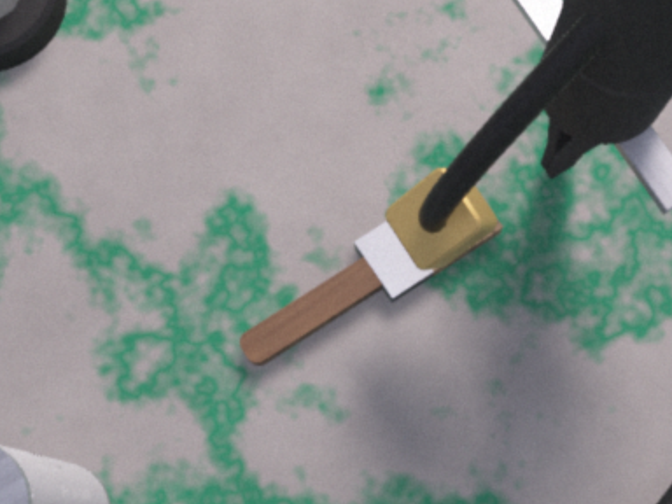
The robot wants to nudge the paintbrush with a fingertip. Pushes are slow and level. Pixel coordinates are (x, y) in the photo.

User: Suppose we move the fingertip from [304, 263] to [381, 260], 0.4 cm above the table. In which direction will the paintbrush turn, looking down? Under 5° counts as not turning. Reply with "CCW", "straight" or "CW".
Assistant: straight
